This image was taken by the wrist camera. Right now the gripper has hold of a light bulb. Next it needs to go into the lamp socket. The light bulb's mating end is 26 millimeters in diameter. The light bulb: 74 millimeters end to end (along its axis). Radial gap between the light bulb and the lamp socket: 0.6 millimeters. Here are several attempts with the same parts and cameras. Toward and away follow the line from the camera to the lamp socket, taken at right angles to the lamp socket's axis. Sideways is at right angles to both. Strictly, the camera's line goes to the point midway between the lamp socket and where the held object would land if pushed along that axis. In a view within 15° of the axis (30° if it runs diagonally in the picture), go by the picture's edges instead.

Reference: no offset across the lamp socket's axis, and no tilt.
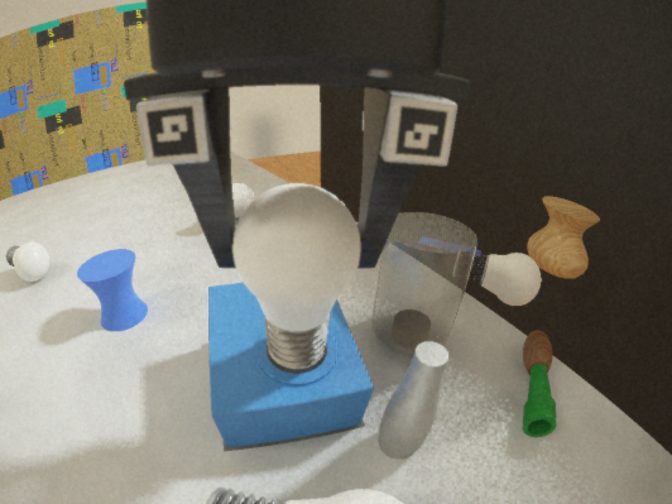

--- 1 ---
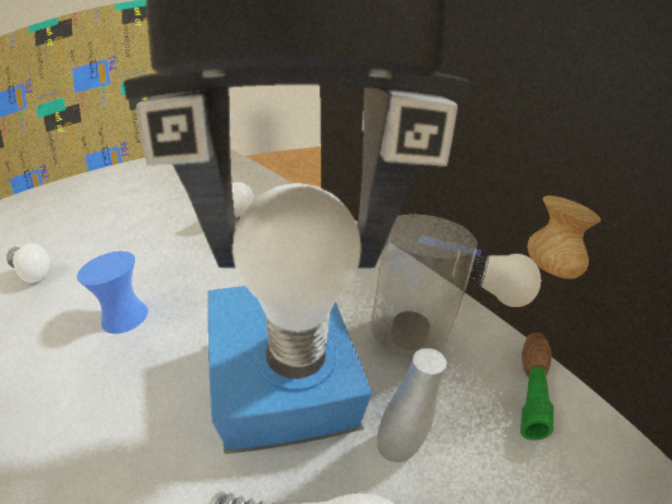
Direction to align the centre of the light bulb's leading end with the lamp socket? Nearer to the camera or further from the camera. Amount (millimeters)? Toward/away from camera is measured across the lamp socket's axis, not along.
3 mm nearer
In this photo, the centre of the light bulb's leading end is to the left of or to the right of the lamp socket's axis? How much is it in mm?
1 mm right
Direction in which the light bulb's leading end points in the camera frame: [0.01, 0.77, 0.64]

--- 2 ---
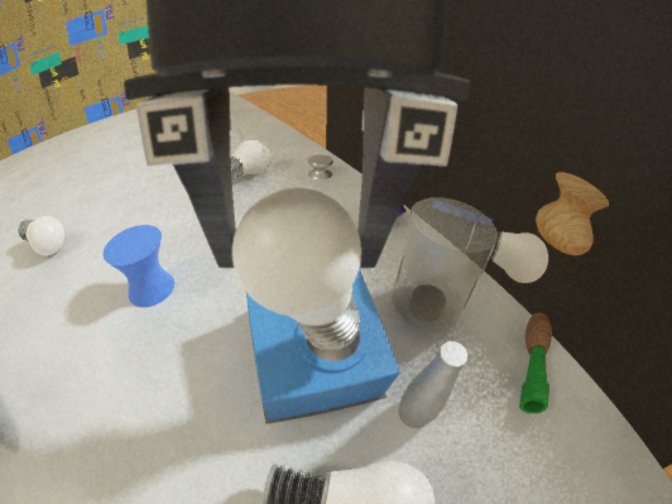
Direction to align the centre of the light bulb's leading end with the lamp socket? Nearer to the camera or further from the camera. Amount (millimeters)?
2 mm further
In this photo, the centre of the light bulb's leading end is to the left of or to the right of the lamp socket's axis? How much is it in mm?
1 mm left
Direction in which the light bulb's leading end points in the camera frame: [0.31, 0.61, 0.73]

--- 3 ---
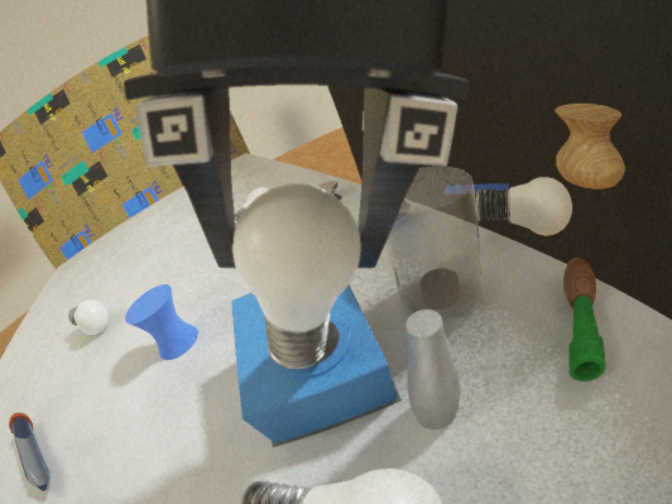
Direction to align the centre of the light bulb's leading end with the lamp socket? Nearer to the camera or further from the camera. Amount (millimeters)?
4 mm further
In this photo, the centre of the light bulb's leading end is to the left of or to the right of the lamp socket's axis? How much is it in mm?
7 mm left
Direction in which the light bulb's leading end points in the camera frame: [0.00, 0.79, 0.61]

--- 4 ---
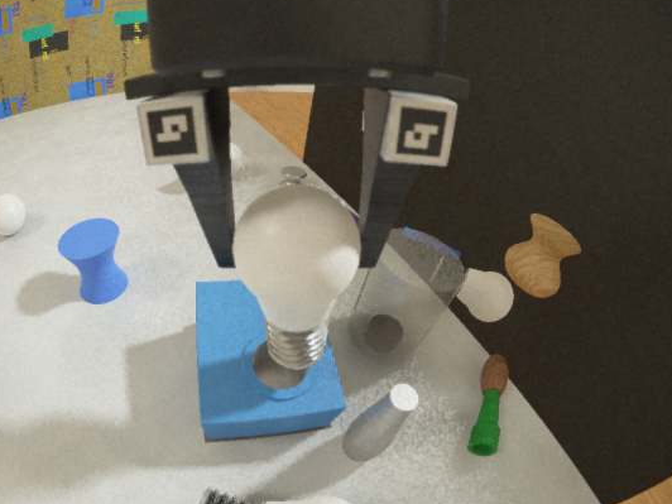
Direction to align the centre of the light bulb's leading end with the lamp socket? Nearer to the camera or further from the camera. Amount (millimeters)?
3 mm nearer
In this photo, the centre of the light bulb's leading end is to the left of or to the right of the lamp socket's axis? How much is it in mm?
5 mm right
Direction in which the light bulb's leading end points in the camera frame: [0.00, 0.79, 0.61]

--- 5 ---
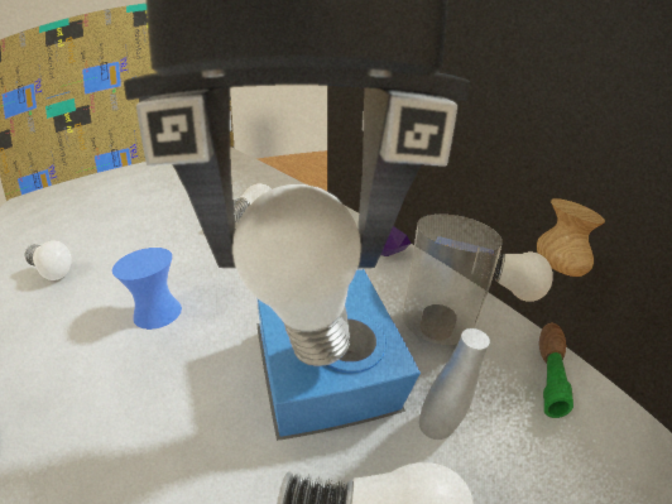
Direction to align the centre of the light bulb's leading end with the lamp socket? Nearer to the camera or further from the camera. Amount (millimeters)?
11 mm further
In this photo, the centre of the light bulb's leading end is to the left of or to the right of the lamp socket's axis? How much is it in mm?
12 mm left
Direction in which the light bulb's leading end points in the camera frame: [0.21, 0.76, 0.62]

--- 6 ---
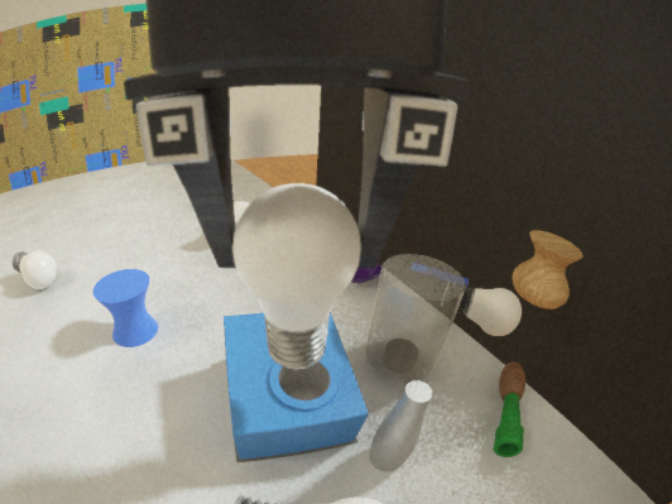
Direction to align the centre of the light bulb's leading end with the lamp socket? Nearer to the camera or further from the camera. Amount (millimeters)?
4 mm further
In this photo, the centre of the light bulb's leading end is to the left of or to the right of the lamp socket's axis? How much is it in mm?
5 mm left
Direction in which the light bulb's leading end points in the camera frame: [0.00, 0.79, 0.61]

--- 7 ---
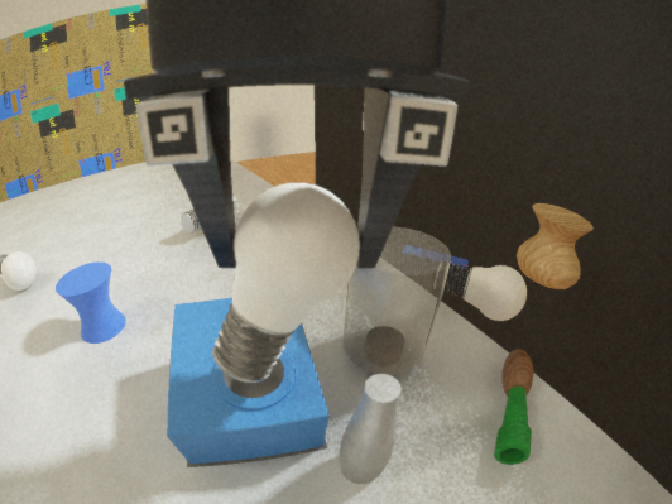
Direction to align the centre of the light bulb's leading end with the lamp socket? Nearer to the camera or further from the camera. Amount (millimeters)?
3 mm further
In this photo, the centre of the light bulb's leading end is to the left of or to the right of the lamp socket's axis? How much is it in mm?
4 mm left
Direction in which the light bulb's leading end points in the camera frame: [-0.42, 0.86, 0.30]
